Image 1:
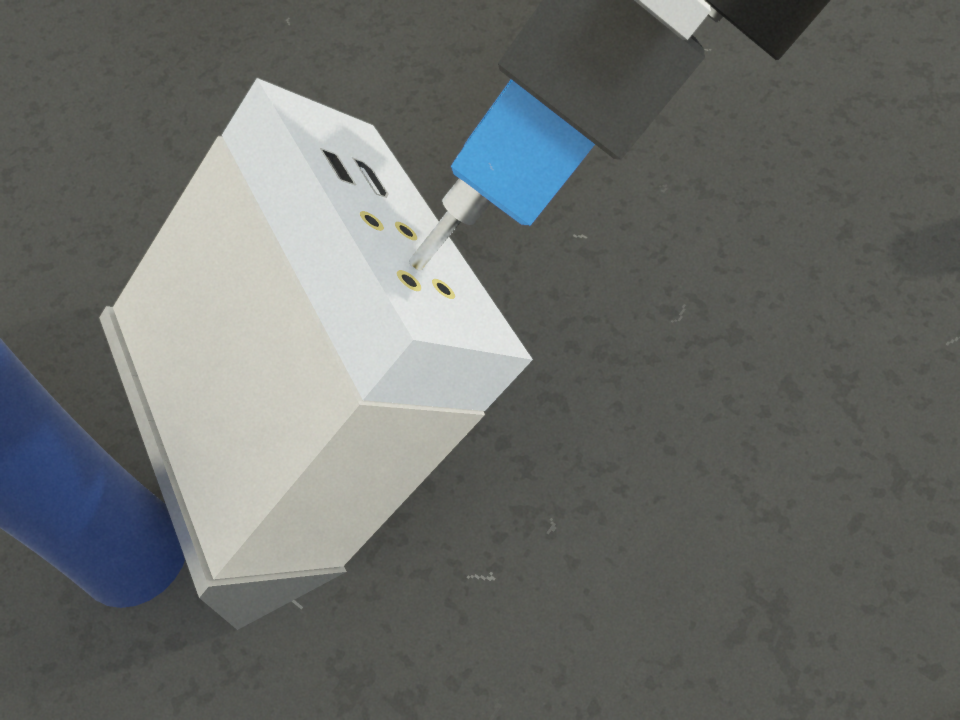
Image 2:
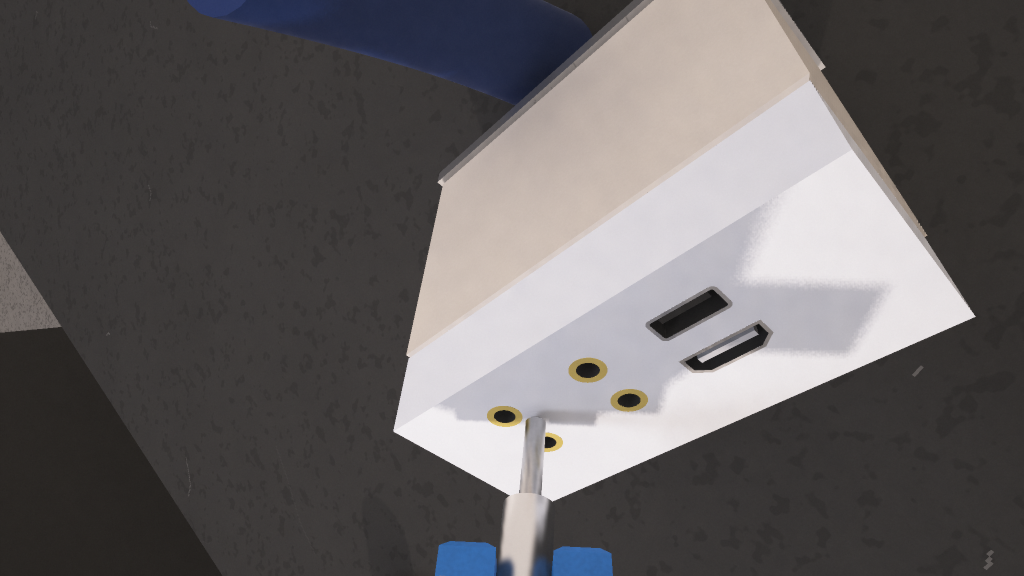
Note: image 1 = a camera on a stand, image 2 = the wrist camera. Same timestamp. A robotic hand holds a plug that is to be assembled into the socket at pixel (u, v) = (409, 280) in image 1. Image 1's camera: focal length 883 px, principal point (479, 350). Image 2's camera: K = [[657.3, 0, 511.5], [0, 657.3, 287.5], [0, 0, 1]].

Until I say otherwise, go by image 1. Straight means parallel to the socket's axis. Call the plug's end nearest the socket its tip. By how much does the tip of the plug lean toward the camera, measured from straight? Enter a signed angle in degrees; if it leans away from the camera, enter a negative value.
-2.5°
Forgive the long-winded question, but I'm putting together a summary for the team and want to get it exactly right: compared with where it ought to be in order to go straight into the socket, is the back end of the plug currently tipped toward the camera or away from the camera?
Toward
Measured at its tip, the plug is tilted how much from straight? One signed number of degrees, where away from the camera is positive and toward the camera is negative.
+2.5°
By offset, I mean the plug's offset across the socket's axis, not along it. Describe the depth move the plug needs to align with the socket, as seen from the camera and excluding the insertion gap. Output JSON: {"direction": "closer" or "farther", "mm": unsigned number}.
{"direction": "closer", "mm": 6}
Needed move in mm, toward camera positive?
6 mm
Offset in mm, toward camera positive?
-6 mm
